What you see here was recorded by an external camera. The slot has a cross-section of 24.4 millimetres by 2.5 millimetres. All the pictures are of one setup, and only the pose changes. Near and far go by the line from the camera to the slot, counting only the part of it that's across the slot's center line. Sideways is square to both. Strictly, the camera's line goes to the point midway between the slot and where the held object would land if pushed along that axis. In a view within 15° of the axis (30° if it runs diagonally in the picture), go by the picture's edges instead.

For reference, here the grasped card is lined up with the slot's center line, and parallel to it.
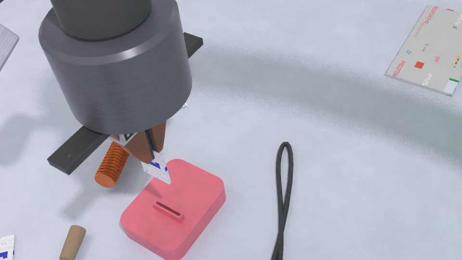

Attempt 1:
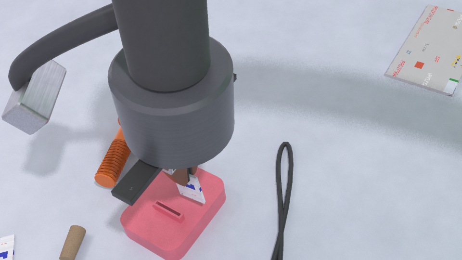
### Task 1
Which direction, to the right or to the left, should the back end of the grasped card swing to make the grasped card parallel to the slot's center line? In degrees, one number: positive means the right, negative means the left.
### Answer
3.8
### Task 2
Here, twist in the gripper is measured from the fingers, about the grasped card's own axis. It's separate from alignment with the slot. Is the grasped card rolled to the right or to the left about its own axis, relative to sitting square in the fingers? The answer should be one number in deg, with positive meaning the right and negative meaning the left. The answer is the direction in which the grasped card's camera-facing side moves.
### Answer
0.0
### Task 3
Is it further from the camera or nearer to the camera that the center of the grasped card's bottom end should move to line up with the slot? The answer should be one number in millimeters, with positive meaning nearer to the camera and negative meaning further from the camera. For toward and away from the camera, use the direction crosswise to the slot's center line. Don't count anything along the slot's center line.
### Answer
2
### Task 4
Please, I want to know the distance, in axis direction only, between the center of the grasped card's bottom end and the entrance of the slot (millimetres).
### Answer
1 mm

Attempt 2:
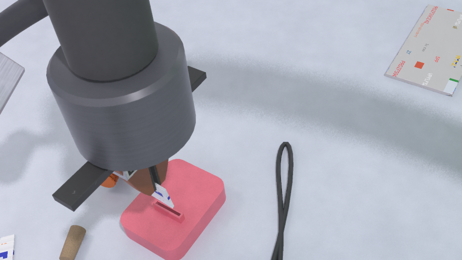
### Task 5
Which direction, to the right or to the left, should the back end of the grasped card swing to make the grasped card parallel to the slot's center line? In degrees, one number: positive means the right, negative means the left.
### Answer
4.2
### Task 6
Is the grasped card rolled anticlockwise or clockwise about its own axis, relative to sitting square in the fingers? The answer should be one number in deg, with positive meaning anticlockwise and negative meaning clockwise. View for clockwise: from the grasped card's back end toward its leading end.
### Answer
-0.8
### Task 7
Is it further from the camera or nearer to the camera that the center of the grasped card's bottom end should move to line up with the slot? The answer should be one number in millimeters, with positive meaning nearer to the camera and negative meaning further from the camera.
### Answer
-8
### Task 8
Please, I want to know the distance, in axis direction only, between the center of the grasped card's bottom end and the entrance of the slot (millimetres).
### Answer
25 mm

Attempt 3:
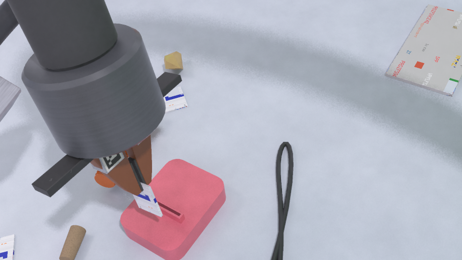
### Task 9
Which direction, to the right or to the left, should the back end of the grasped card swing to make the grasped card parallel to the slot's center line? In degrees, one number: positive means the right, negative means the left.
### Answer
3.1
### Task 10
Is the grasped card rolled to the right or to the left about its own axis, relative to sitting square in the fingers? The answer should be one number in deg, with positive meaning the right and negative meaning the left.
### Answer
0.0
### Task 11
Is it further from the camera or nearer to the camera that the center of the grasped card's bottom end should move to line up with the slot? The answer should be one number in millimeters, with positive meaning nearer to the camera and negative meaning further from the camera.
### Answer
-5
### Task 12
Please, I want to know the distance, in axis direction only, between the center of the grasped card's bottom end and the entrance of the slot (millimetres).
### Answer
12 mm

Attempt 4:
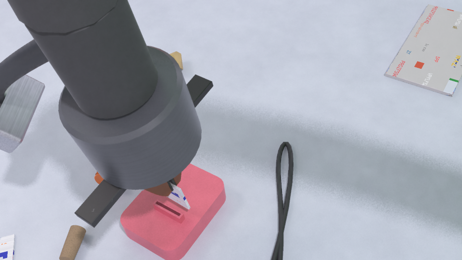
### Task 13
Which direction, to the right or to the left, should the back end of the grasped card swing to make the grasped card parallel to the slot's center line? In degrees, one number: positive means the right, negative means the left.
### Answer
6.3
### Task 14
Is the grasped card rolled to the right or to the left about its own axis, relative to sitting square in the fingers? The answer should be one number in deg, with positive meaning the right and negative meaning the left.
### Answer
0.0
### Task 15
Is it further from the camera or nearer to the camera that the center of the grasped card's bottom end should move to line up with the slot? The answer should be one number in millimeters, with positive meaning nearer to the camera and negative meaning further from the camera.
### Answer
2
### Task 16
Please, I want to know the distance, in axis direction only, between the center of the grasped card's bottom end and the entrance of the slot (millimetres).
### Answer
2 mm
